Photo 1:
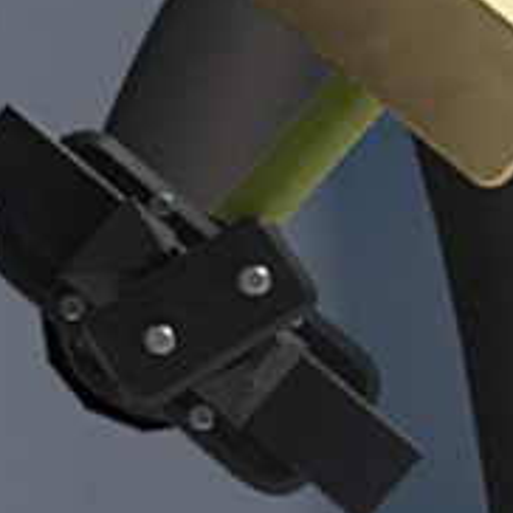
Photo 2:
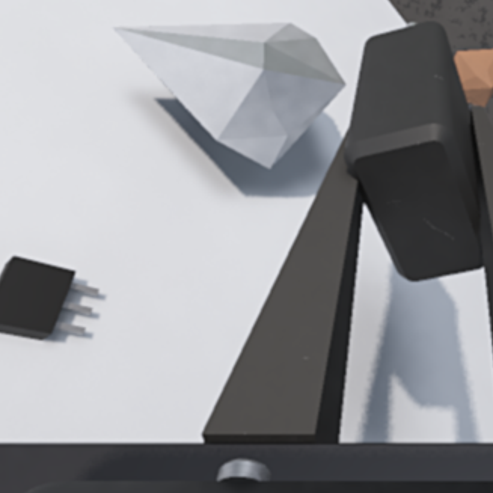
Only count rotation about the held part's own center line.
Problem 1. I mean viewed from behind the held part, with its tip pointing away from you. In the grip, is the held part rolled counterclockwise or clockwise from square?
Counterclockwise
